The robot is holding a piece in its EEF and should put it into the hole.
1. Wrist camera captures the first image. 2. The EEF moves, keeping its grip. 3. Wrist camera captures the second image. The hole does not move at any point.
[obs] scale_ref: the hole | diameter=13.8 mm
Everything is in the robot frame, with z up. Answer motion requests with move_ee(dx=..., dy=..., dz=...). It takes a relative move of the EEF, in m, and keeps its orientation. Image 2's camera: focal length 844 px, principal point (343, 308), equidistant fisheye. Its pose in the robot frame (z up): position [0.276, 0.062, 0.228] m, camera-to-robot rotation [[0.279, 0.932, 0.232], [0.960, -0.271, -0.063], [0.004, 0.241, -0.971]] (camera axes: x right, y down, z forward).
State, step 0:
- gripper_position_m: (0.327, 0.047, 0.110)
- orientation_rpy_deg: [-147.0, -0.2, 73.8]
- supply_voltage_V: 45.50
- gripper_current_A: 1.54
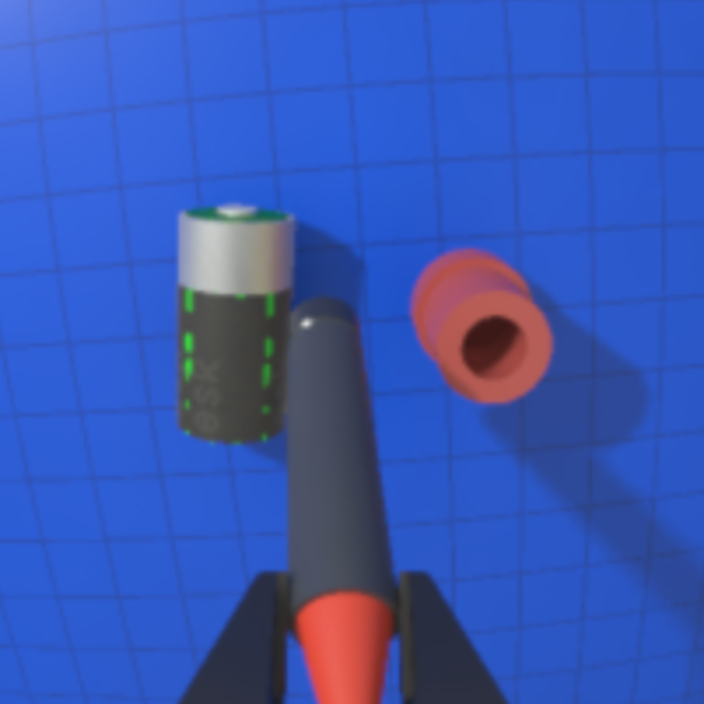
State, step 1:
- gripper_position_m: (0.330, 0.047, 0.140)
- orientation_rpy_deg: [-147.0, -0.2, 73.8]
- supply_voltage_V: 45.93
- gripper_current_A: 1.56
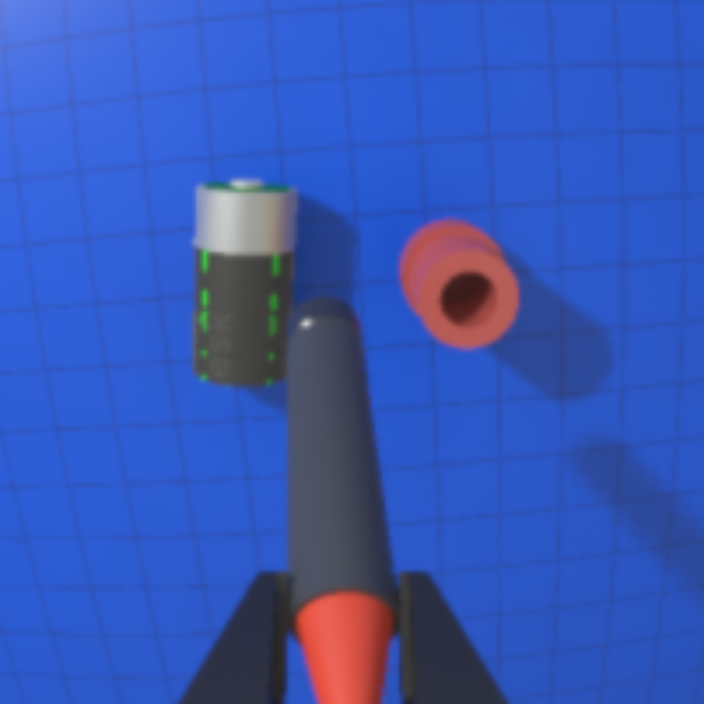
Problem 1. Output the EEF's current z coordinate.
0.140 m

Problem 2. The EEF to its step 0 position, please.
move_ee(dx=-0.003, dy=0.000, dz=-0.030)

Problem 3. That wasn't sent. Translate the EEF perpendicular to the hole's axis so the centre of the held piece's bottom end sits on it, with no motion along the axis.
move_ee(dx=0.014, dy=0.031, dz=0.000)

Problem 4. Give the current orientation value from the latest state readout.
[-147.0, -0.2, 73.8]
